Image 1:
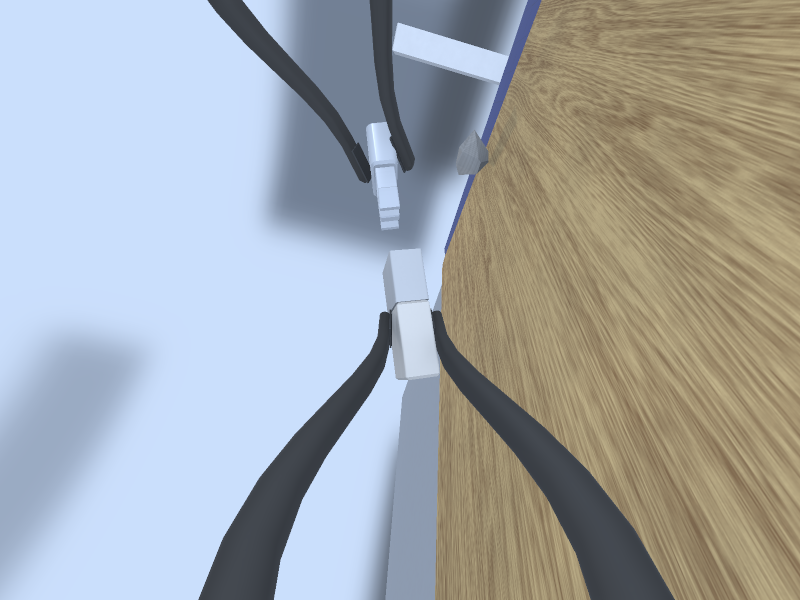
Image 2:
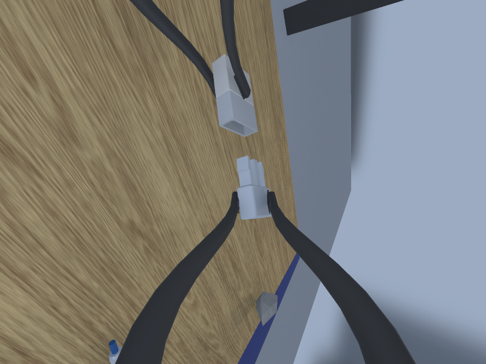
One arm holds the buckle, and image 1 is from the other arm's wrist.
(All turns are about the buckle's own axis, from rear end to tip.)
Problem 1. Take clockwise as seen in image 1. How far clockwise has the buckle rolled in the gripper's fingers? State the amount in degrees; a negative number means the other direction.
29.2
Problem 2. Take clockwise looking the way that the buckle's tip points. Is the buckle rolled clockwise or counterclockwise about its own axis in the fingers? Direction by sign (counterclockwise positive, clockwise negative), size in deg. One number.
29.2
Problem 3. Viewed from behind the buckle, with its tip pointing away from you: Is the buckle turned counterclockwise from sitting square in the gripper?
yes
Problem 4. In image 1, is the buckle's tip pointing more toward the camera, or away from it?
toward
